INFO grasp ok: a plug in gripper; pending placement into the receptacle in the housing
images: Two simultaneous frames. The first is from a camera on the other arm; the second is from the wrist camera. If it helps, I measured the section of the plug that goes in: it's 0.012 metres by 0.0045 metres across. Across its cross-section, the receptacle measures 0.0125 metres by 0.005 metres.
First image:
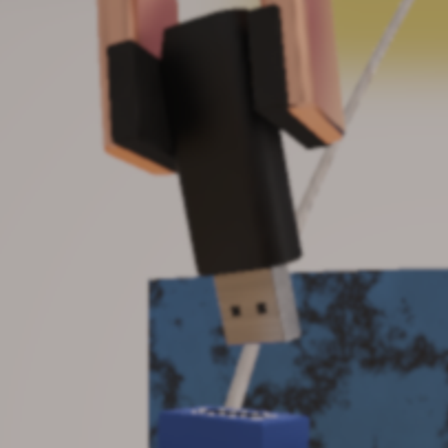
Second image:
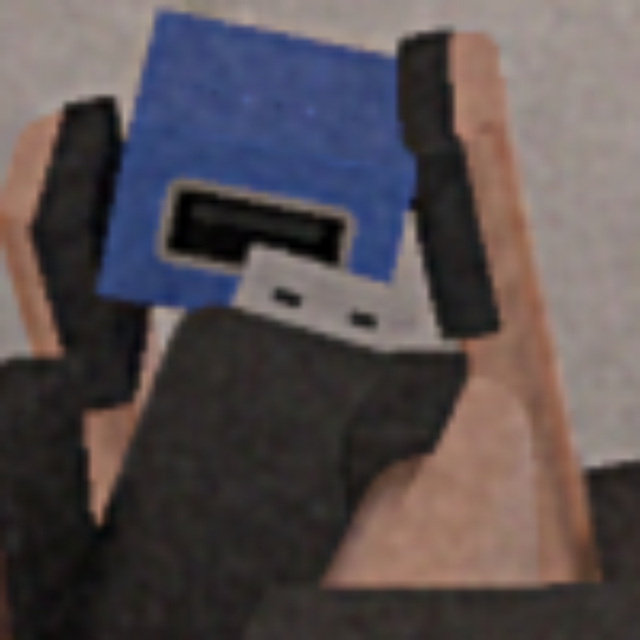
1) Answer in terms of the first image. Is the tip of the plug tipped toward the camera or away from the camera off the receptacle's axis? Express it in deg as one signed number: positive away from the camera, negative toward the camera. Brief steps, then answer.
If it were straight, the plug would be seen about 88° from end-on
It's seen about 80° from end-on
Its rear end leans 88 - 80 = 8° toward the camera, so its tip points away from the camera
Answer: 8
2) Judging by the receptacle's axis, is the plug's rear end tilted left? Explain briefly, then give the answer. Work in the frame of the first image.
Tip at (263, 340)
50 mm back along its center line: (207, 33)
If it were straight, that would be at (283, 37)
The difference has a component of 74.5 px left
At about 6.27 px/mm, that's 74.5 / 6.27 = 11.9 mm
Its rear end leans asin(11.9 / 50) = 14° that way, so its tip points right
Answer: yes
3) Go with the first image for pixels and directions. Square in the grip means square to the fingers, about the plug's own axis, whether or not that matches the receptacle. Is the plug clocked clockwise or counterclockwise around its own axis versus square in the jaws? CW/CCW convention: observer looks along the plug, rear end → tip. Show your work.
Across its tip, its midline runs from (235, 342) to (293, 338)
Square in the fingers, that would run from (229, 346) to (299, 335)
So it's rolled about 20° clockwise
Answer: clockwise
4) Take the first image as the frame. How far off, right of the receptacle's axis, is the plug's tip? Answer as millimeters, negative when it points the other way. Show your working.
Tip at (263, 340), receptacle at (233, 413)
Gap along the axis ≈ 12.2 mm
Pushed straight in, it lands at (261, 416)
Its miss has a component of 27.5 px right
Scale that way ≈ 6.1 px/mm
Offset = 27.5 / 6.1 = 4.5 mm
Answer: 4.5
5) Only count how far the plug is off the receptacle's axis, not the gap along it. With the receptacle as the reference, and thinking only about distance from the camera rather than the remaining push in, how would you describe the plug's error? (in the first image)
Closer to the camera than the target
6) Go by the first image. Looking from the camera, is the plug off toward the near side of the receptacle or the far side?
Near side
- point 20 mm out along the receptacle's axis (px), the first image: (238, 291)
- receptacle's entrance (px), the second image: (255, 235)
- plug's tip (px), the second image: (329, 294)
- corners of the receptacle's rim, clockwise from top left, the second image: (177, 185), (347, 219), (332, 284), (164, 252)
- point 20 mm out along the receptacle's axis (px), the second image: (251, 318)
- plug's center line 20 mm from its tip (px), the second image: (282, 452)
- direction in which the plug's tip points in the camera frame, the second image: [-0.04, -0.50, 0.87]
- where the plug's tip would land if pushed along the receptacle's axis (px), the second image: (327, 245)
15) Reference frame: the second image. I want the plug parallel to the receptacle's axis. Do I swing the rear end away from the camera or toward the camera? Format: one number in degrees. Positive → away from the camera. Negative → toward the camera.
-13
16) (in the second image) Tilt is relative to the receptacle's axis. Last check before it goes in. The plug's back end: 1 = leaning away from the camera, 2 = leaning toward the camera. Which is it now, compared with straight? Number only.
1
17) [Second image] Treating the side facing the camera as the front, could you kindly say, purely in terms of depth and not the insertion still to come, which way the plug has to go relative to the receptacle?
Toward the front
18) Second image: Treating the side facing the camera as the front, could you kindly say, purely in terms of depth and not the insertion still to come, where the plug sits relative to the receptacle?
Behind it
